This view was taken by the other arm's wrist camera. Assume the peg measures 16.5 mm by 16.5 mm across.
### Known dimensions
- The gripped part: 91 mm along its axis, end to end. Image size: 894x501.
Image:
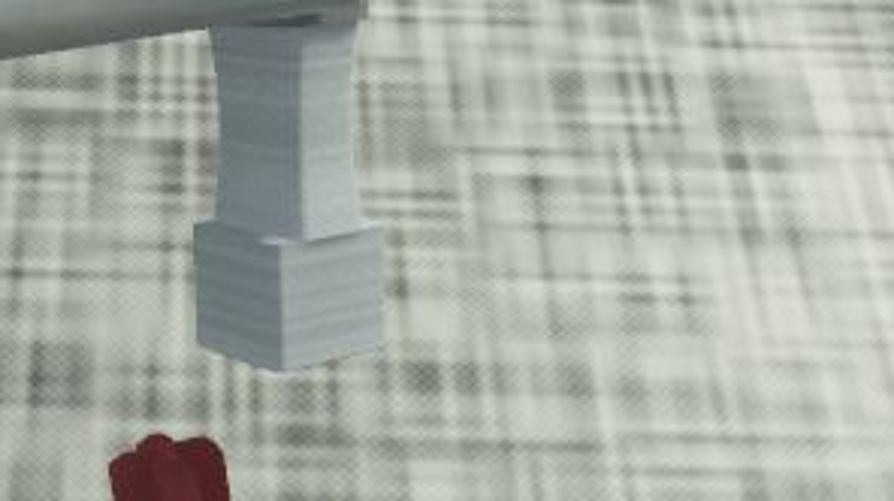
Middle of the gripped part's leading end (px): [290, 346]
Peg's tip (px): [163, 446]
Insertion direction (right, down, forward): [0.15, 0.96, 0.23]
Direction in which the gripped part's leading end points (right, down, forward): [0.04, 0.98, 0.20]
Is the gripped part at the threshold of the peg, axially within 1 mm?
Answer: No
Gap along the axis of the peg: 11 mm
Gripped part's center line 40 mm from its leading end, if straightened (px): [252, 82]
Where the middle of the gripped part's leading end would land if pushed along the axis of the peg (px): [300, 416]
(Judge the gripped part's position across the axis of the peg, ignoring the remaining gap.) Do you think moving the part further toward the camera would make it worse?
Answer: No
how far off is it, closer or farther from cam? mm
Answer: farther, 4 mm
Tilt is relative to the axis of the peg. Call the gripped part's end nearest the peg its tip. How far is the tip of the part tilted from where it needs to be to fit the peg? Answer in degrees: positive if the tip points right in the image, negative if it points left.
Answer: -6°
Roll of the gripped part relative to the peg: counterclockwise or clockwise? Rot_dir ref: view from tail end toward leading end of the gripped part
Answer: Counterclockwise
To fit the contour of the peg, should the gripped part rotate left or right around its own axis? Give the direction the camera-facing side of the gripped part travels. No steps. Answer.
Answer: Left
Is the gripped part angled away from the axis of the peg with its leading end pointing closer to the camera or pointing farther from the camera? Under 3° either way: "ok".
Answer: ok
